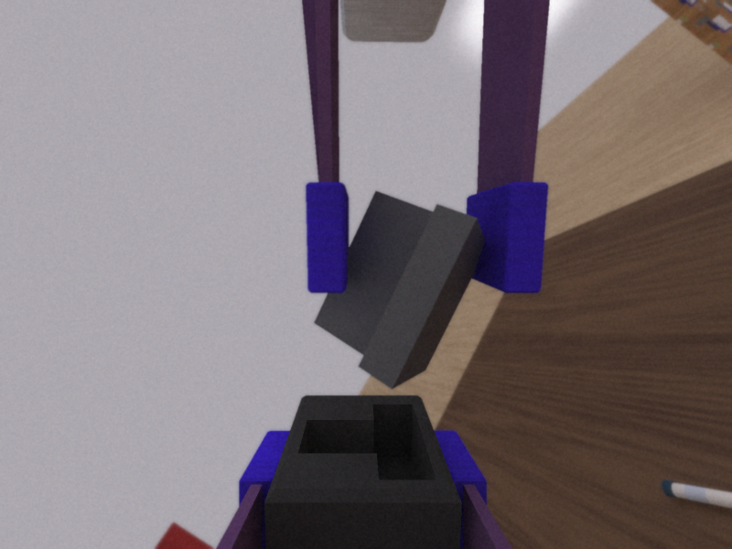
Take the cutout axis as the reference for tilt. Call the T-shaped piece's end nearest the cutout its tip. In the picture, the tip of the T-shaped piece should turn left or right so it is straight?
right
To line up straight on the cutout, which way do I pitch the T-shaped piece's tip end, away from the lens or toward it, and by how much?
Away from the lens, 3°
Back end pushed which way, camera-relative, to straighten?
Toward the camera.
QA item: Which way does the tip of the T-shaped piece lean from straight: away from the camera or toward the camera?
The tip leans 3° toward the camera.
